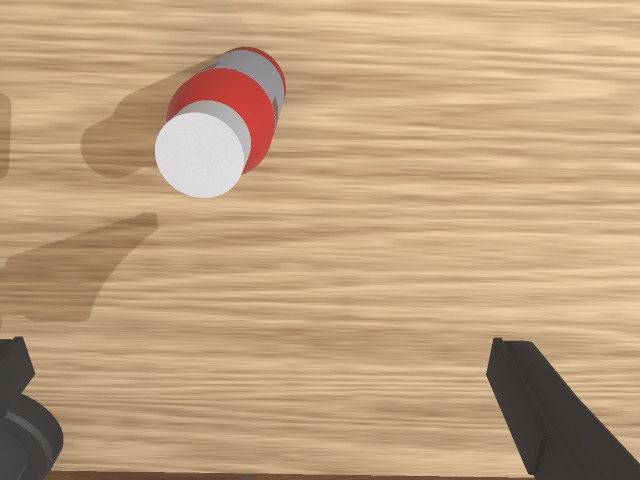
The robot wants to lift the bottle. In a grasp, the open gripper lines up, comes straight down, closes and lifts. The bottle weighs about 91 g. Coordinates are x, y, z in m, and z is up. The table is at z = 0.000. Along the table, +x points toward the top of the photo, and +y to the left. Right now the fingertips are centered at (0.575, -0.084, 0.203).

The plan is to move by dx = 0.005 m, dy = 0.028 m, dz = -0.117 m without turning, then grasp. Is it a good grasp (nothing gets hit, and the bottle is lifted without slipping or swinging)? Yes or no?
Yes

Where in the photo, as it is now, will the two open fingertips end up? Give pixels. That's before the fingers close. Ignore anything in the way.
(113, 138) and (322, 139)
